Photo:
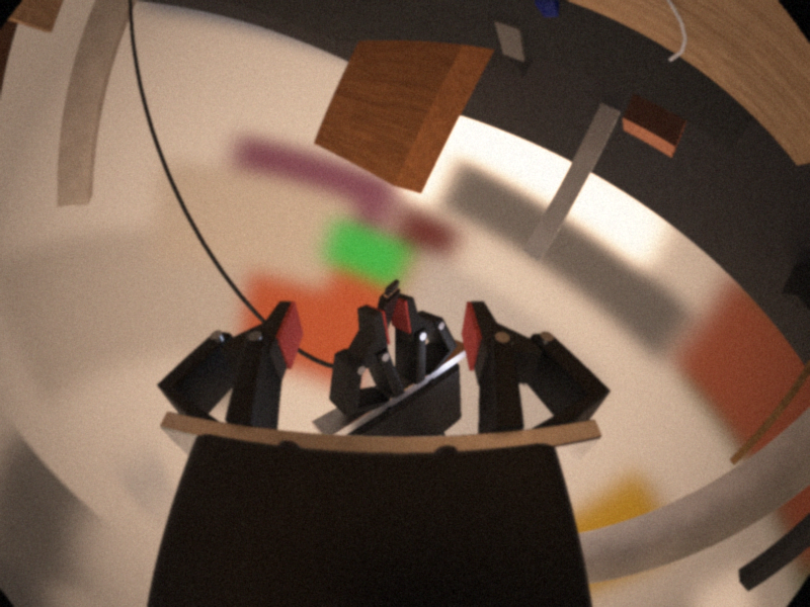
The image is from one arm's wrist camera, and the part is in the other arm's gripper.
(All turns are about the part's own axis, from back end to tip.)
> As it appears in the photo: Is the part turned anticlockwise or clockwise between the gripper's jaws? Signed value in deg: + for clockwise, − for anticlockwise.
-17

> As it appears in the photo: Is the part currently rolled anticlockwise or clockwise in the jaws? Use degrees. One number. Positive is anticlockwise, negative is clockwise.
17

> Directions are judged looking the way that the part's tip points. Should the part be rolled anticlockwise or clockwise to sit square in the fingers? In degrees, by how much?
Anticlockwise, 17°
